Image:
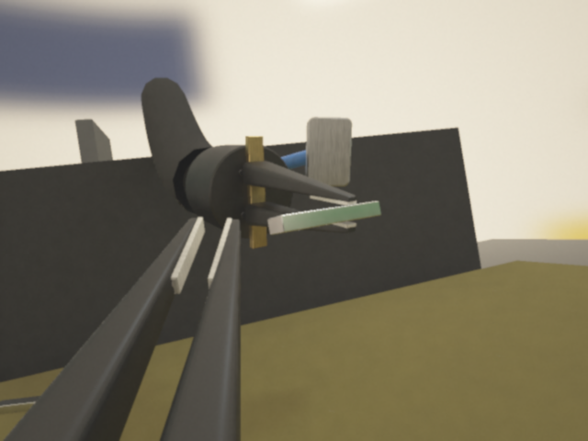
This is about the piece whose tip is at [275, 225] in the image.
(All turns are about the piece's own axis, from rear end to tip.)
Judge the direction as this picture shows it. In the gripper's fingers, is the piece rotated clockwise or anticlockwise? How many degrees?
Anticlockwise, 17 degrees
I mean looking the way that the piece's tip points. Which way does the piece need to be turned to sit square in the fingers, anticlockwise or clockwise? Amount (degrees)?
Anticlockwise, 17 degrees
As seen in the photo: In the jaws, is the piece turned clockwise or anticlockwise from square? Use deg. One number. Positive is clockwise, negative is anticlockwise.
-17
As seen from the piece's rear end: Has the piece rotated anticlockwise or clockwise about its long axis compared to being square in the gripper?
Clockwise
